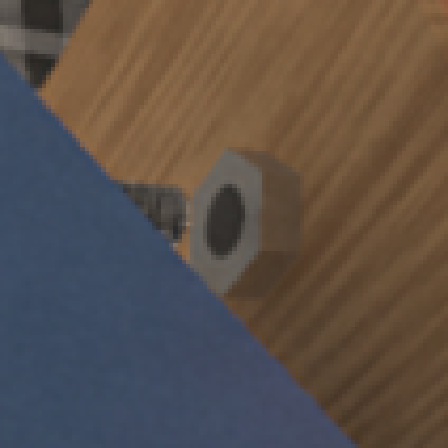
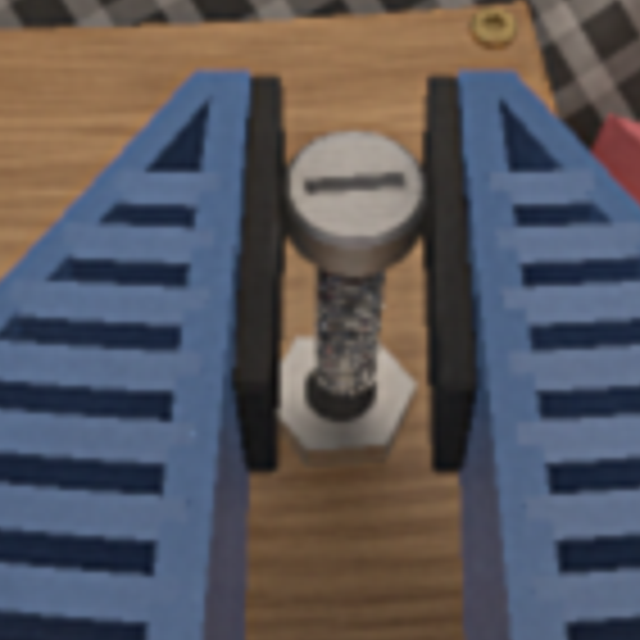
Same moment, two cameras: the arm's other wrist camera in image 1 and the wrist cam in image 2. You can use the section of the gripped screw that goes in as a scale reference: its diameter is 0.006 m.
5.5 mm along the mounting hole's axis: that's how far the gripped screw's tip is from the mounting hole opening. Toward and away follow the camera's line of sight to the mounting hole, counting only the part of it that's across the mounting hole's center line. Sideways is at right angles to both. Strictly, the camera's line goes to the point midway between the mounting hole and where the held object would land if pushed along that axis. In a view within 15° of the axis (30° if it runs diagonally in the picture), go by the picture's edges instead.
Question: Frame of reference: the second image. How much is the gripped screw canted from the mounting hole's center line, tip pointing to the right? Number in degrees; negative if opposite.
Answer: 0

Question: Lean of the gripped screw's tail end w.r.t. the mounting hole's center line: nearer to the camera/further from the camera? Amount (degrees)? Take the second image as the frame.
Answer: 0°

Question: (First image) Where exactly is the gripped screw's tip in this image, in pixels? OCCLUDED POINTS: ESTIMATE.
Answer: (175, 218)

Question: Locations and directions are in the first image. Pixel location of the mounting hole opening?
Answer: (224, 221)

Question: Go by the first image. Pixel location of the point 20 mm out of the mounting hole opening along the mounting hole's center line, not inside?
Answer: (27, 199)

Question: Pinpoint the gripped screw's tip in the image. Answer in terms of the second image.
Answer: (345, 369)

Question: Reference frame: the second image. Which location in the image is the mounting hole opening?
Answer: (340, 390)

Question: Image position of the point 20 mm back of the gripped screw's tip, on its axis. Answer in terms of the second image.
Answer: (351, 262)

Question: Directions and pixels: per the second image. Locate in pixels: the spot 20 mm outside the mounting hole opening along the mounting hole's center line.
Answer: (344, 291)

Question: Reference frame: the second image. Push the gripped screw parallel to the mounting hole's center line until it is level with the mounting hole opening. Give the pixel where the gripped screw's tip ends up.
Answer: (344, 394)

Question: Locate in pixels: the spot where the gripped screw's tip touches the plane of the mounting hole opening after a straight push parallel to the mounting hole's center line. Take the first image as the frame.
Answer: (227, 223)

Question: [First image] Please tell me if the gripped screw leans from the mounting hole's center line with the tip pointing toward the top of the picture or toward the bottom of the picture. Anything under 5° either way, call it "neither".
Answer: neither
